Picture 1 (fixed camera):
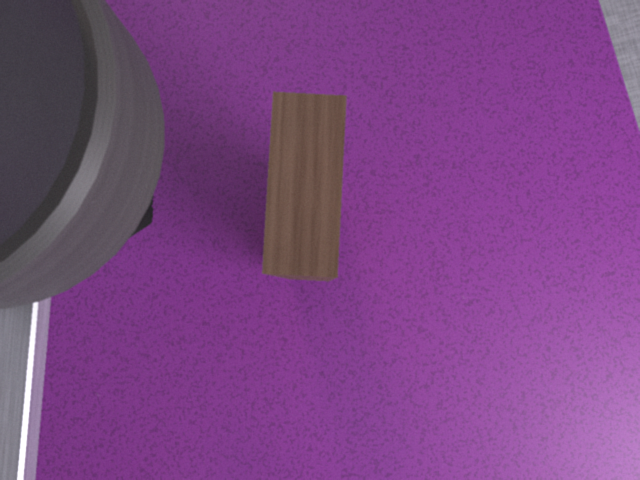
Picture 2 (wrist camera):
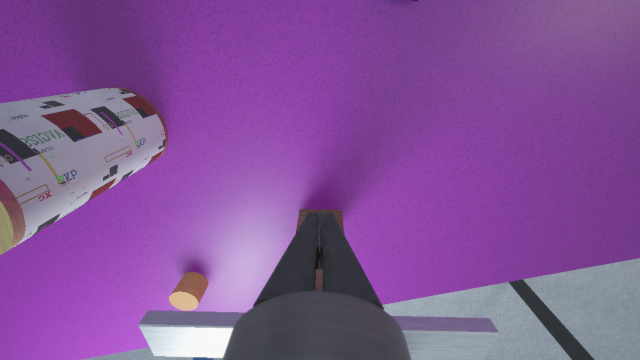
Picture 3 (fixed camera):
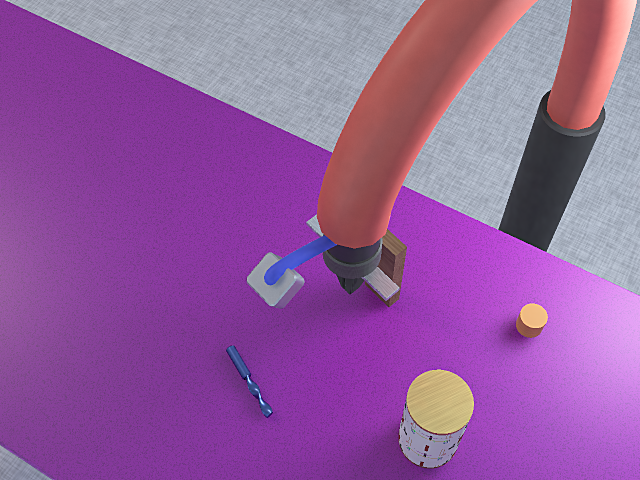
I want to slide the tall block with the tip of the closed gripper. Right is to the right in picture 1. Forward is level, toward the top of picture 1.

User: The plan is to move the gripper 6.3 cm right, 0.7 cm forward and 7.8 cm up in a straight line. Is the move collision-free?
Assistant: Yes.
